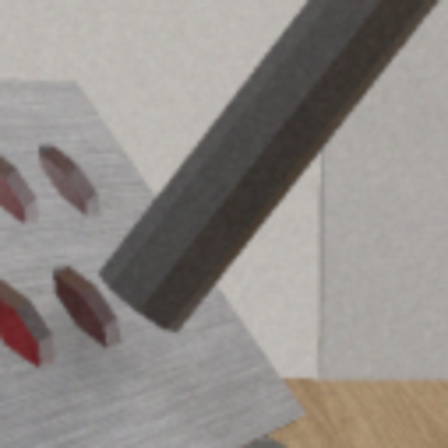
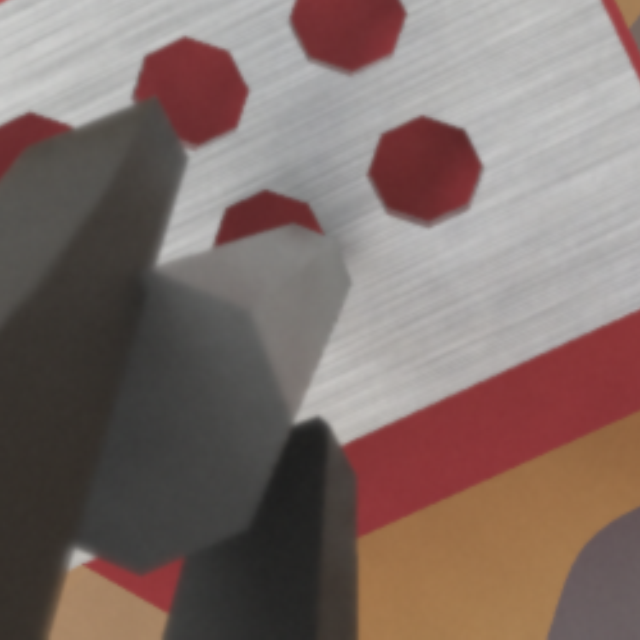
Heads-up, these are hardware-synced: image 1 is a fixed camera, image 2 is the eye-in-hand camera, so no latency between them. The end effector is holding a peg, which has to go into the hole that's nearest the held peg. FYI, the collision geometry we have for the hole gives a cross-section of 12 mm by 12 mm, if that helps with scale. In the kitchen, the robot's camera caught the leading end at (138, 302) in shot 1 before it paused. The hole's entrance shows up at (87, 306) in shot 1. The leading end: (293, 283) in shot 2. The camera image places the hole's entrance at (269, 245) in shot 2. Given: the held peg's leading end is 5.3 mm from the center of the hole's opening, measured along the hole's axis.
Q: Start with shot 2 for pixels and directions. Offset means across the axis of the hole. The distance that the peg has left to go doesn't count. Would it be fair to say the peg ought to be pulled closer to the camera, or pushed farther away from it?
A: pulled

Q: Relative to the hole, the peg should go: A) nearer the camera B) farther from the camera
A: A

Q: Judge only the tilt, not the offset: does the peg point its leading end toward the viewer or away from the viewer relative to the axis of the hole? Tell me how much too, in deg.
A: Away, 19°

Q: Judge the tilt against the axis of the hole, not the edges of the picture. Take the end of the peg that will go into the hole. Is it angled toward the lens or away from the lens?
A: Away from the lens
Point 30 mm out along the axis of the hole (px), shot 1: (270, 165)
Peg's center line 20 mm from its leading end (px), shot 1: (236, 176)
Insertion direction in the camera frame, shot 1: [-0.71, 0.57, 0.42]
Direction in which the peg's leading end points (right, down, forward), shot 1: [-0.59, 0.78, 0.20]
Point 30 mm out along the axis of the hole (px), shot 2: (233, 370)
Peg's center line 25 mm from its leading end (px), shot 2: (273, 302)
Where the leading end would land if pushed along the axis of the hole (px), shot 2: (297, 264)
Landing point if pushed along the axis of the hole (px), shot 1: (107, 326)
